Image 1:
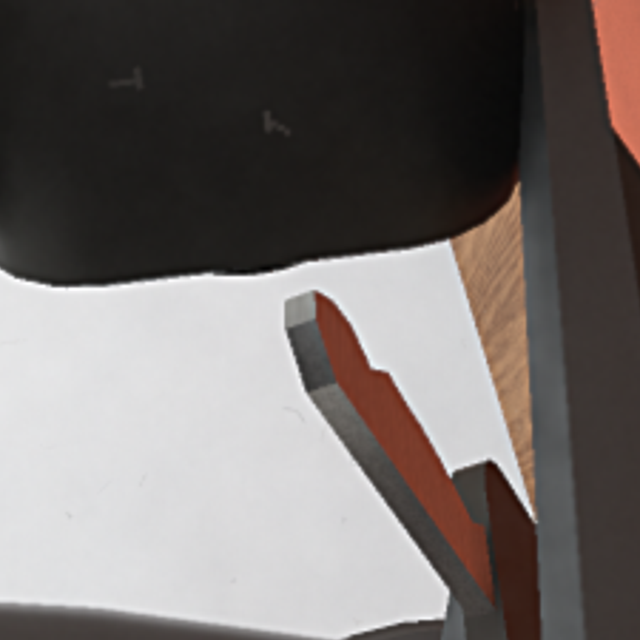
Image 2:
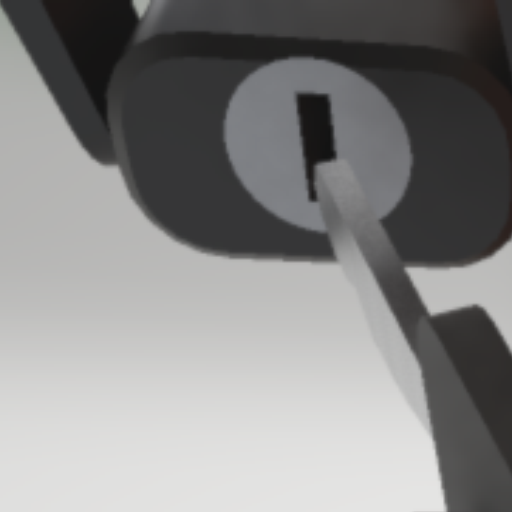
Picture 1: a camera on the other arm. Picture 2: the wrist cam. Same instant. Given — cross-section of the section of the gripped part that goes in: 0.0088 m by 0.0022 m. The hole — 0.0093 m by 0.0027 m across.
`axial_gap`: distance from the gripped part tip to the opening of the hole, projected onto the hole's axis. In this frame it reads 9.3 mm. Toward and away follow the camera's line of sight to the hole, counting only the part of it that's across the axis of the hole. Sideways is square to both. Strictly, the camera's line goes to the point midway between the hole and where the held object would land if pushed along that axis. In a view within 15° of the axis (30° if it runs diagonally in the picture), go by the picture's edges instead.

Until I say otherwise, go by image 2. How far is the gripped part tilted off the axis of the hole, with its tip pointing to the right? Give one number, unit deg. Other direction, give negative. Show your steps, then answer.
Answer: Tip at (332, 196)
30 mm back along its center line: (450, 426)
If it were straight, that would be at (267, 438)
The difference has a component of 171.0 px to the right
At about 16.44 px/mm, that's 171.0 / 16.44 = 10.4 mm
Its back end leans asin(10.4 / 30) = 20° that way, so its tip points to the left
Answer: -20
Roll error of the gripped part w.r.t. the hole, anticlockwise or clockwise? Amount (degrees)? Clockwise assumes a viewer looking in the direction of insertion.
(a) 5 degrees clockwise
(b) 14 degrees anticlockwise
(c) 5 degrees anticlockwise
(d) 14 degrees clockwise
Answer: c
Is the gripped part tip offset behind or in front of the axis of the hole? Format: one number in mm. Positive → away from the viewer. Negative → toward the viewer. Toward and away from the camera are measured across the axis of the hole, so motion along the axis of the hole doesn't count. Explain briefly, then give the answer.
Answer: Image 2: tip at (332, 196), hole at (319, 149)
Image 1: tip at (299, 309), hole at (249, 194)
Let g be the gap along the axis, d the offset away from image 2's camera, and s the offset to the right in image 2
s ≈ 1.9 mm
In image 2 it looks 2.9 mm out along the axis: 0.48 g + 0.88 d - 0.01 s = 2.9
In image 1 it looks 7.9 mm out along the axis: 0.78 g - 0.59 d - 0.21 s = 7.9
Solving: g = 9.3 mm, d = -1.8 mm
Answer: -1.8
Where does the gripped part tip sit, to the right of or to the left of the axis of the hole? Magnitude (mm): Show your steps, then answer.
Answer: Tip at (332, 196), hole at (319, 149)
Gap along the axis ≈ 9.3 mm
Pushed straight in, it lands at (347, 139)
Its miss has a component of 24.8 px to the right
Scale that way ≈ 13.12 px/mm
Offset = 24.8 / 13.12 = 1.9 mm
Answer: Right, 1.9 mm
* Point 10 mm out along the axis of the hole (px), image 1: (263, 311)
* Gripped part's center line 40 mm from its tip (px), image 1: (511, 615)
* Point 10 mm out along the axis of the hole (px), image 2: (300, 211)
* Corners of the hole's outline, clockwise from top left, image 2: (294, 91), (329, 93), (341, 203), (309, 201)
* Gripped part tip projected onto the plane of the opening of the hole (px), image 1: (289, 199)
